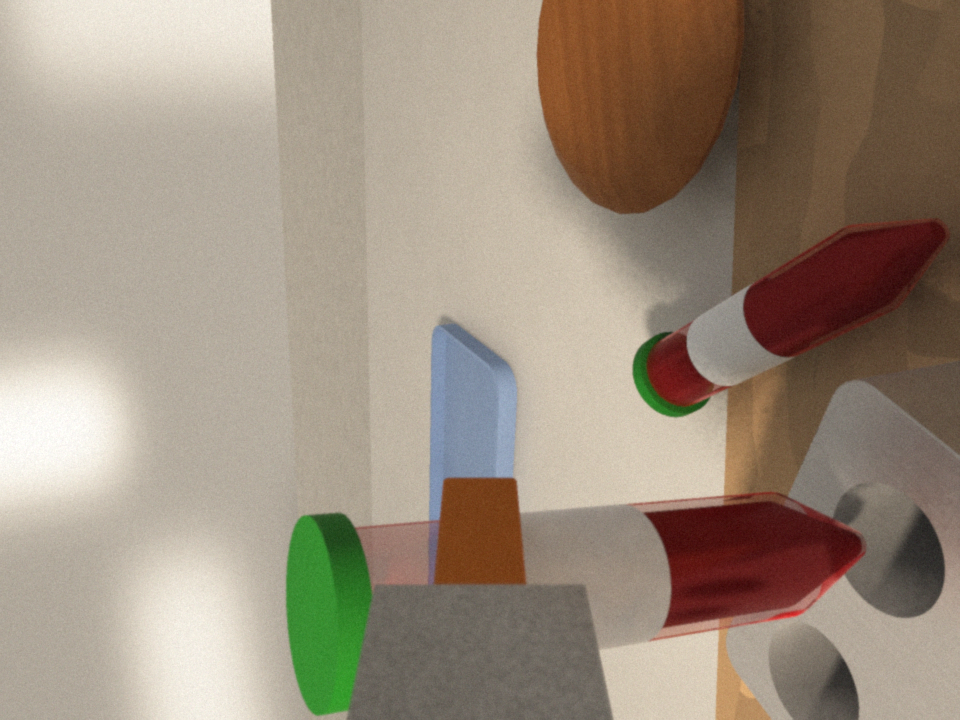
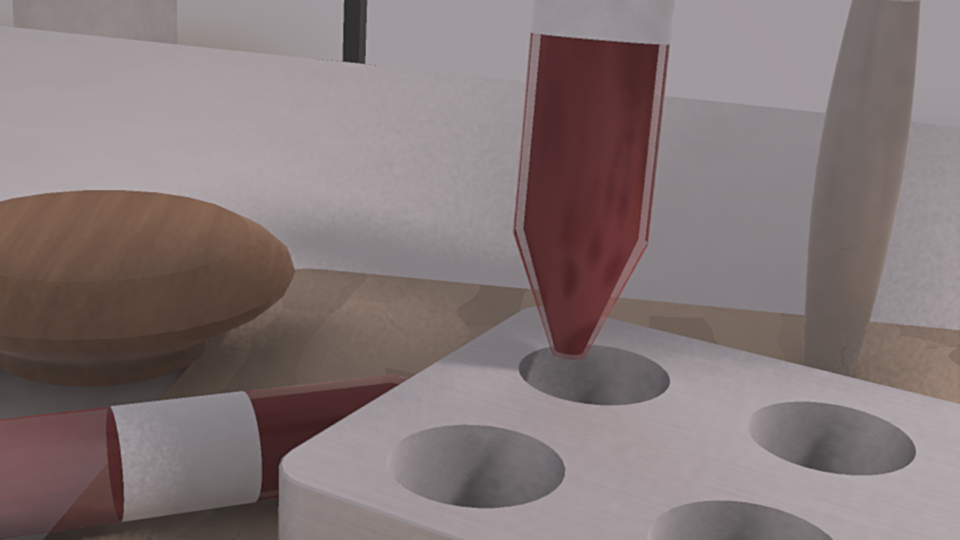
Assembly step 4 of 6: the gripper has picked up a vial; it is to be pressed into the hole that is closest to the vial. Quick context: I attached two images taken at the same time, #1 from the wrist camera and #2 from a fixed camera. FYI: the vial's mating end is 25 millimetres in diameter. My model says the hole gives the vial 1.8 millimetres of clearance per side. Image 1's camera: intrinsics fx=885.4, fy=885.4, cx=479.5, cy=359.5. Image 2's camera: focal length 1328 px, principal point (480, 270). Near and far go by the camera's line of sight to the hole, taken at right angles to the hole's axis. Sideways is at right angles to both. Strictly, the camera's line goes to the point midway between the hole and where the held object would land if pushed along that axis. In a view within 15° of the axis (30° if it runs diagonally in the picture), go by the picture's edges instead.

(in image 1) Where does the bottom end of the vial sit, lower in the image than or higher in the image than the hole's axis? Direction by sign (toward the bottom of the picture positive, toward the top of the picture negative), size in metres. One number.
-0.003
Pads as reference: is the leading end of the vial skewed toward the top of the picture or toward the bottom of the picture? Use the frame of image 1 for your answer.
Down
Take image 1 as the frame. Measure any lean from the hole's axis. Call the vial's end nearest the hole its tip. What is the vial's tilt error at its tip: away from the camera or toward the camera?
The tip is off by 5° away from the camera.
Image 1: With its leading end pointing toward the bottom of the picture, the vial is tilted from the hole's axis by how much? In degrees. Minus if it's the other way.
6
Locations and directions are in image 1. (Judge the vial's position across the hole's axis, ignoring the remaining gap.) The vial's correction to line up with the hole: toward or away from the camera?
Toward
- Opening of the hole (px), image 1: (884, 549)
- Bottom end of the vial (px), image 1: (854, 543)
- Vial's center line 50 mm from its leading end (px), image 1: (665, 567)
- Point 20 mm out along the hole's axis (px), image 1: (812, 570)
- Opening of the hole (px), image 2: (594, 373)
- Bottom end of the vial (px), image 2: (568, 355)
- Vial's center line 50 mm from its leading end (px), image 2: (595, 86)
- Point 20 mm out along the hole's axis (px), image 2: (603, 272)
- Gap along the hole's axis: 0.003 m
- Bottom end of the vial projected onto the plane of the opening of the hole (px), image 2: (567, 370)
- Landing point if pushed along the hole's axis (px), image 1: (865, 540)
